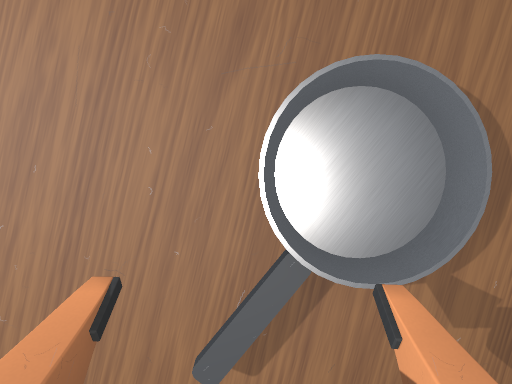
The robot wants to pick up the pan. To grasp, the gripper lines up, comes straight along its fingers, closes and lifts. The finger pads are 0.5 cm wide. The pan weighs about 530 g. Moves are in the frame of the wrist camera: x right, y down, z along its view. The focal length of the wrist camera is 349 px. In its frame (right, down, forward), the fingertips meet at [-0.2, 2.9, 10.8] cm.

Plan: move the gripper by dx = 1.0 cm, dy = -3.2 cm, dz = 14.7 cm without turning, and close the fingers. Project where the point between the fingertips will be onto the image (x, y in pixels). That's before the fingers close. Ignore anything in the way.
[266, 187]

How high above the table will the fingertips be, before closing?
2.3 cm

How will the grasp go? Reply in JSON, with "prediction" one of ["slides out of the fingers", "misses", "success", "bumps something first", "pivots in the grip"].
{"prediction": "pivots in the grip"}
